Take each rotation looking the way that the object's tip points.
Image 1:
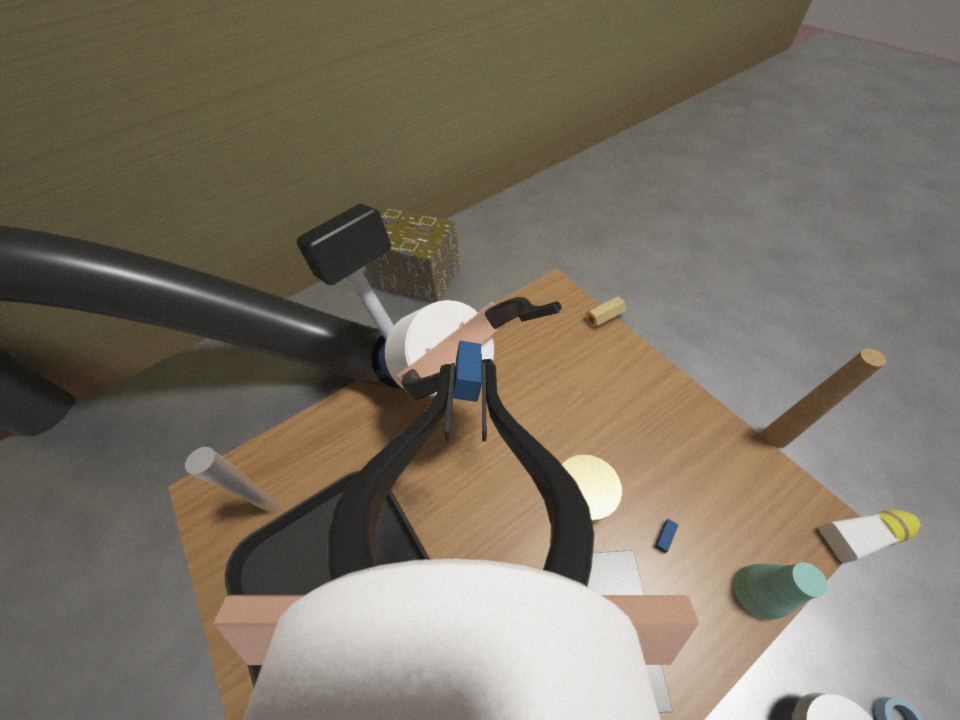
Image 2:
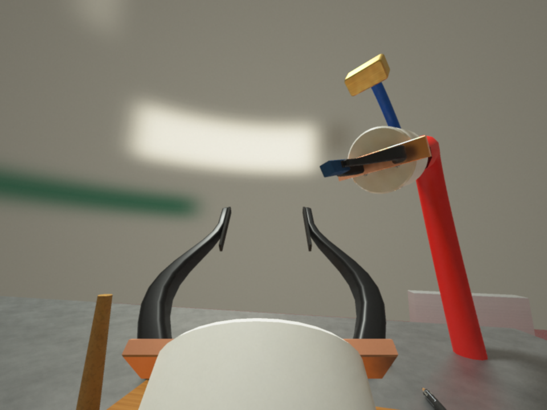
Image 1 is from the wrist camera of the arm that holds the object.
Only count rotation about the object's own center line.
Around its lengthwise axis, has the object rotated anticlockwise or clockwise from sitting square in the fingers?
clockwise
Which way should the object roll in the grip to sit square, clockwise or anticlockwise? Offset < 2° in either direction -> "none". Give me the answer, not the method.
anticlockwise
